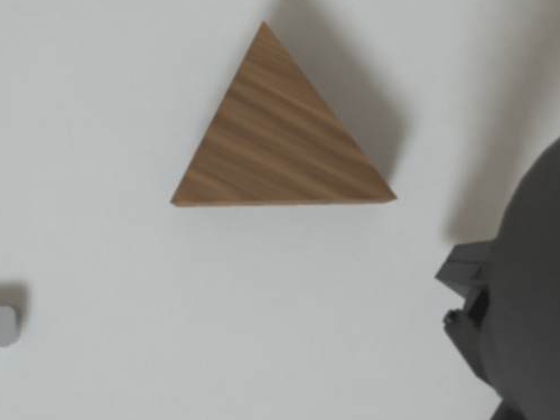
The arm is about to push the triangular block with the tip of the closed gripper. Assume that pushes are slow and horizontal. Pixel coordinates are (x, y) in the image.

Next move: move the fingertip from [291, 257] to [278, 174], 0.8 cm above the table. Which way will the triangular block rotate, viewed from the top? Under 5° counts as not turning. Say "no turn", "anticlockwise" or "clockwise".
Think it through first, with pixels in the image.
In the image, it goes mostly up.
The center of mass is at [275, 144].
The push's line passes through the center of mass.
Pushing up, through the center of mass, slides it with almost no turn.
Answer: no turn
